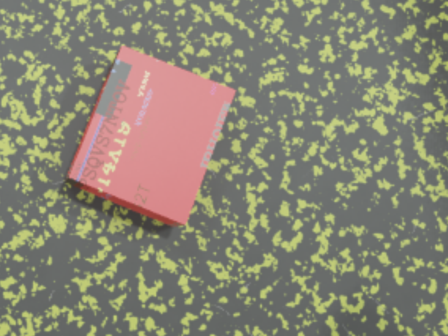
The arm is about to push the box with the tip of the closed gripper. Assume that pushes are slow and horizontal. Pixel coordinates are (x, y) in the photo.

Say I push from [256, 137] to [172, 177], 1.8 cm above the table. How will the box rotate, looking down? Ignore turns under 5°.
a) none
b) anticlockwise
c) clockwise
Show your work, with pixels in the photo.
In the photo, it goes mostly left.
The center of mass is at [148, 137].
The push's line passes below the center of mass.
Pushing left, below the center of mass, turns it clockwise.
Answer: c
